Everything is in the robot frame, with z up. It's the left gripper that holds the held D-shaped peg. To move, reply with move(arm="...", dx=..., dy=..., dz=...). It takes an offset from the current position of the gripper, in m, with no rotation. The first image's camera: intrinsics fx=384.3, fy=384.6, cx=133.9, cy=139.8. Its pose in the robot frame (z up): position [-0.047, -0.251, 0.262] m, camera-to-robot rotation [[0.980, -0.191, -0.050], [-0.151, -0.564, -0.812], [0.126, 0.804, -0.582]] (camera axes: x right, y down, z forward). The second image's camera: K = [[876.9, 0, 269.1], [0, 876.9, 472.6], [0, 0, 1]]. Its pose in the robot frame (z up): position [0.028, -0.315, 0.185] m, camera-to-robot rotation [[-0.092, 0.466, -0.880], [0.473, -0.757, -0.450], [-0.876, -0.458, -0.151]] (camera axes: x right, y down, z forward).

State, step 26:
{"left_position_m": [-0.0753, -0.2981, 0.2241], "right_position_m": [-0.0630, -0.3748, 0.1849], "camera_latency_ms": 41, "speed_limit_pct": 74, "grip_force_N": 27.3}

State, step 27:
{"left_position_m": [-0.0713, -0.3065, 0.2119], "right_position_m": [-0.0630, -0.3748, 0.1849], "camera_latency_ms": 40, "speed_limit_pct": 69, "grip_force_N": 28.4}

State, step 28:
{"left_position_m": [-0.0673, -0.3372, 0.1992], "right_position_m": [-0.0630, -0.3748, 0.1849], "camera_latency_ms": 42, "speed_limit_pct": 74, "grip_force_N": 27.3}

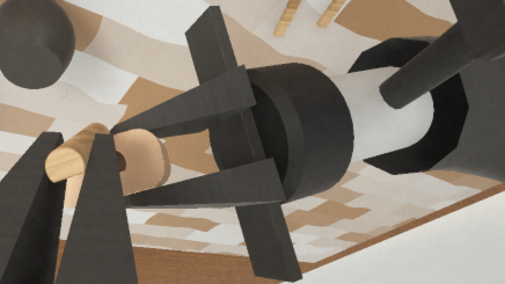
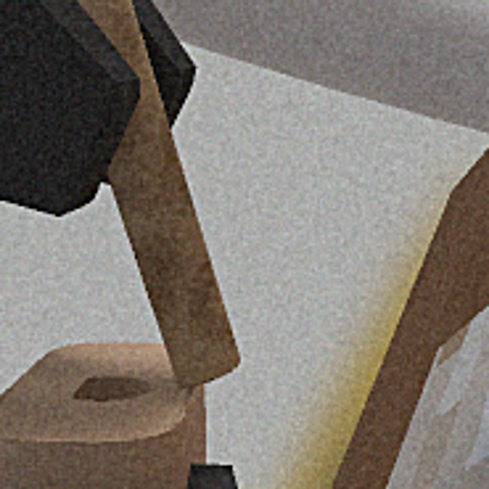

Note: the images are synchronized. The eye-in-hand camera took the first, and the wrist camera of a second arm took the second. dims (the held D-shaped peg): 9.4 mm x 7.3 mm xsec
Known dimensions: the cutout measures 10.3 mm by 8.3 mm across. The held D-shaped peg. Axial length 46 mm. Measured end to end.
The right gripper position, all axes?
[-0.0630, -0.3748, 0.1849]

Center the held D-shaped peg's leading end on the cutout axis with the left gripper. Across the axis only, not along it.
move(arm="left", dx=0.0030, dy=-0.0047, dz=0.0096)

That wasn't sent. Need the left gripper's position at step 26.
[-0.0753, -0.2981, 0.2241]
